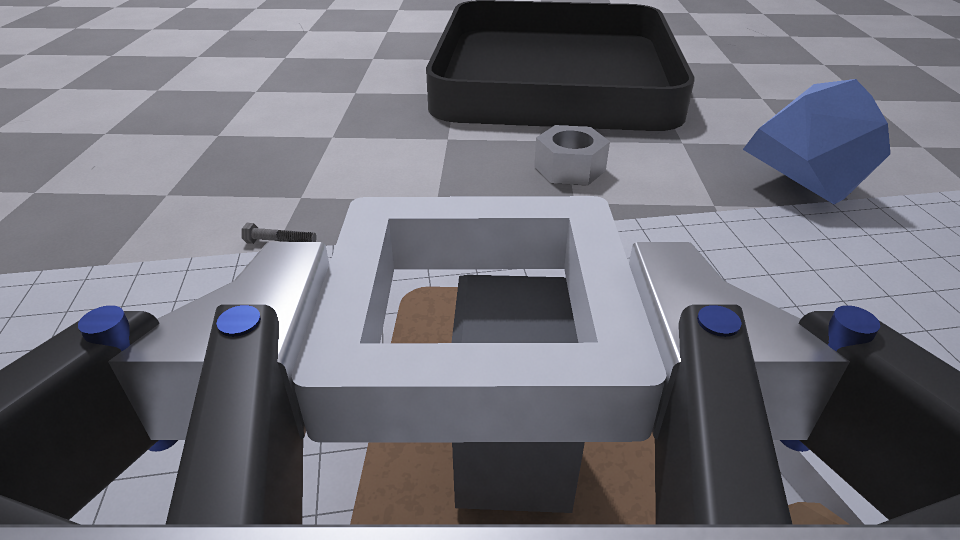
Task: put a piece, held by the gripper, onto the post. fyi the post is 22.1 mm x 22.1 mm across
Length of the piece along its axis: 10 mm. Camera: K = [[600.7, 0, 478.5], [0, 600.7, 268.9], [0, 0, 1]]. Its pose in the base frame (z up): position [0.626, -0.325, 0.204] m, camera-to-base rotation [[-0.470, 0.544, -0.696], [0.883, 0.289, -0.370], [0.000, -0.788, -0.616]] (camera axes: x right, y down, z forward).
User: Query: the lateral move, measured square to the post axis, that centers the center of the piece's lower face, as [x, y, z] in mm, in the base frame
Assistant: [-9.2, 2.9, 0.0]
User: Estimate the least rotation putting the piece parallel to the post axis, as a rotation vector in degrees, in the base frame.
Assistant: [-1, 1, 0]
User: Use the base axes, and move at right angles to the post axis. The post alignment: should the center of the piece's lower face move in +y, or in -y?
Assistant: +y
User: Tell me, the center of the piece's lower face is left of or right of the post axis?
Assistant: left
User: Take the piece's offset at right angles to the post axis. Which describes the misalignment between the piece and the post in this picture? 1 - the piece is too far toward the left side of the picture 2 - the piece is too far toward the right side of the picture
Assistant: 1
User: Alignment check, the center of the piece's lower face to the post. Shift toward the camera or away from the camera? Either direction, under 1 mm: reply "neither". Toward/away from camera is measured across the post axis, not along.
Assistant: away
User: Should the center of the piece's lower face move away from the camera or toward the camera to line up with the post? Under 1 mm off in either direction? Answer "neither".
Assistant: away
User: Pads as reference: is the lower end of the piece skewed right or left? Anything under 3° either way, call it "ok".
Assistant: ok
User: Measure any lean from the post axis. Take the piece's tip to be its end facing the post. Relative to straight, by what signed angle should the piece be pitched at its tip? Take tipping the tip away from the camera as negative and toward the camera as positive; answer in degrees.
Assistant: -1.7°
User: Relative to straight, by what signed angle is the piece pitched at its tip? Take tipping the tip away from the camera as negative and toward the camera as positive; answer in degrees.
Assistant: +1.7°
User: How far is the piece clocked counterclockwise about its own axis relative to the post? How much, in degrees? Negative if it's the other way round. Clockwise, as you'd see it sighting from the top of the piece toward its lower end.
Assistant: 2.5
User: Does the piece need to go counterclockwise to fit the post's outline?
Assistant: No
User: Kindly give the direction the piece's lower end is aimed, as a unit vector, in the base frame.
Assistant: [0.02, 0.02, -1.00]
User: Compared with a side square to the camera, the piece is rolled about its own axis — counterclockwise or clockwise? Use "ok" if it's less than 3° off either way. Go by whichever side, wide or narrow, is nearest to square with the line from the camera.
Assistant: ok
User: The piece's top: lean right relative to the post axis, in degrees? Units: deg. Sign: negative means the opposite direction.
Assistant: -0.4
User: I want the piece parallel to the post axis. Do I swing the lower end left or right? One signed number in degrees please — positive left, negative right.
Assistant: 0.4
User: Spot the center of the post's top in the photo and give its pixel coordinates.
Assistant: (522, 312)
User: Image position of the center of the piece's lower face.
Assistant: (479, 326)
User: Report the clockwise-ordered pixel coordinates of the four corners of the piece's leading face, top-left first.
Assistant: (359, 246), (598, 245), (655, 443), (303, 444)
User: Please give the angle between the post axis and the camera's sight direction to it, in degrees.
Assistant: 48.1
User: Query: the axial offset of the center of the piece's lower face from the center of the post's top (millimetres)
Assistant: 3.3
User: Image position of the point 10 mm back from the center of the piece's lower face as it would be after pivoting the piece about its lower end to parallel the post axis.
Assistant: (479, 273)
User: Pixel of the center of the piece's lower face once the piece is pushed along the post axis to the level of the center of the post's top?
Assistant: (479, 341)
